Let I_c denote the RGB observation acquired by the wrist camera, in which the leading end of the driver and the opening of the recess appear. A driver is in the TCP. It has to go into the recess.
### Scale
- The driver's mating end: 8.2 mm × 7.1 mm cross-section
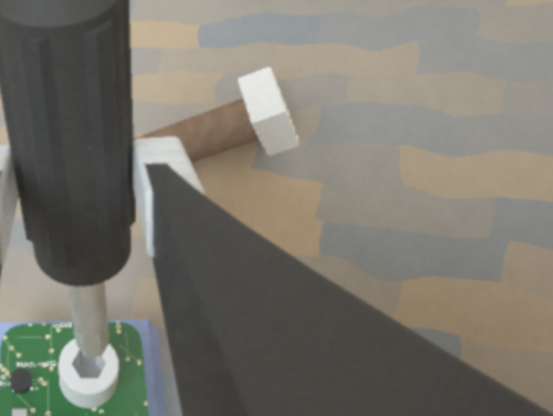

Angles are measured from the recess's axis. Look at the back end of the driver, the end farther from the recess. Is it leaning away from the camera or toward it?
Away

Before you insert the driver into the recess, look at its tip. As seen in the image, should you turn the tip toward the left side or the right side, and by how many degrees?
The left side, 6 degrees

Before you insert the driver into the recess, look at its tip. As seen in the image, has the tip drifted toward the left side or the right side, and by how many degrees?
The right side, 6 degrees

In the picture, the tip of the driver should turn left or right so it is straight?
left

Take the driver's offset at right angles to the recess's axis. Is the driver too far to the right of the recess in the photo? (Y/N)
Y

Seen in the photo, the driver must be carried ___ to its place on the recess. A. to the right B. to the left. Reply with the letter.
B
